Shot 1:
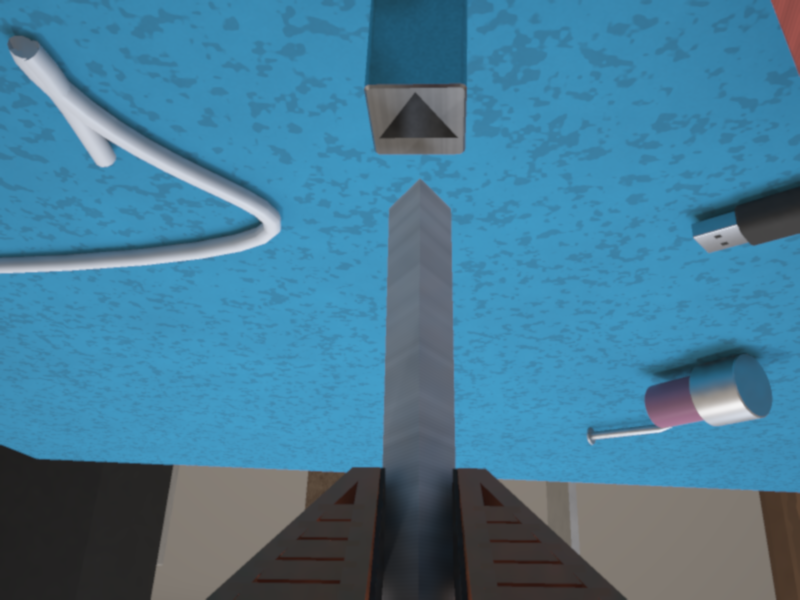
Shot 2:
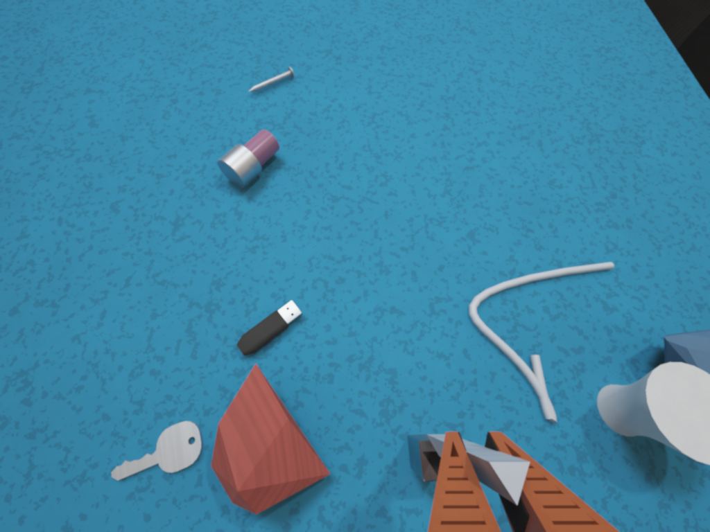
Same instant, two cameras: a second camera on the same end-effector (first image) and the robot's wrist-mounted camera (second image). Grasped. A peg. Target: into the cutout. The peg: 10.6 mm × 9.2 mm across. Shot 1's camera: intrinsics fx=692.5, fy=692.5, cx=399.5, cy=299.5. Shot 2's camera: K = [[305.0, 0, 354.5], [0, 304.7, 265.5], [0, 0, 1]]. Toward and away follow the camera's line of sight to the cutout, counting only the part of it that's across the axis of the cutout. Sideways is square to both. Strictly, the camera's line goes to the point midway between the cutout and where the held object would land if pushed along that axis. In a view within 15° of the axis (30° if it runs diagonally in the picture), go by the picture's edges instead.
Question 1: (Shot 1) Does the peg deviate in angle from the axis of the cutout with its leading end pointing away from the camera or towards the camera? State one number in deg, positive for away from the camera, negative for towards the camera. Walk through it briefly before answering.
If it were straight, the peg would be seen about 58° from end-on
It's seen about 58° from end-on
Its tail end leans 58 - 58 = 0°
Answer: 0
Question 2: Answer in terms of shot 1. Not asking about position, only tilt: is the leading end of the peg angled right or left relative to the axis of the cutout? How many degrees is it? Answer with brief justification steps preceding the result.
Leading end at (420,199)
50 mm back along its center line: (418,509)
If it were straight, that would be at (409,509)
The difference has a component of 9.3 px right
At about 7.25 px/mm, that's 9.3 / 7.25 = 1.3 mm
Its tail end leans asin(1.3 / 50) = 1° that way, so its leading end points left
Answer: Left, 1°
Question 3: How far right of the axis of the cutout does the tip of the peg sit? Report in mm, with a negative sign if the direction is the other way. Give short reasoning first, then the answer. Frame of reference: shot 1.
Leading end at (420,199), cutout at (417,123)
Gap along the axis ≈ 8.6 mm
Pushed straight in, it lands at (421,156)
Its miss has a component of 5.2 px right
Scale that way ≈ 6.03 px/mm
Offset = 5.2 / 6.03 = 0.9 mm
Answer: 0.9
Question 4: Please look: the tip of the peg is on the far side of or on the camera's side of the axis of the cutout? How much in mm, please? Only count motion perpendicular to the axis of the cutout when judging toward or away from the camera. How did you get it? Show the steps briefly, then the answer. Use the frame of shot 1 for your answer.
Shot 1: leading end at (420,199), cutout at (417,123)
Shot 2: leading end at (437,441), cutout at (436,459)
Let g be the gap along the axis, d the offset away from shot 1's camera, and s the offset to the right in shot 1
s ≈ 0.9 mm
In shot 1 it looks 12.2 mm out along the axis: 0.79 g + 0.61 d = 12.2
In shot 2 it looks -7.5 mm across the axis (down is positive): -0.89 d + 0.45 s = -7.5
Solving: g = 8.6 mm, d = 8.9 mm
Answer: Far side, 8.9 mm
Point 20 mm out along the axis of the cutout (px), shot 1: (413,233)
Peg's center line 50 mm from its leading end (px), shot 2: (474,458)
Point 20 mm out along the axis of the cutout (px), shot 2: (448,467)
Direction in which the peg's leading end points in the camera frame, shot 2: [0.00, 0.41, 0.91]
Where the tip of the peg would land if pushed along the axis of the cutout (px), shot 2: (433,439)
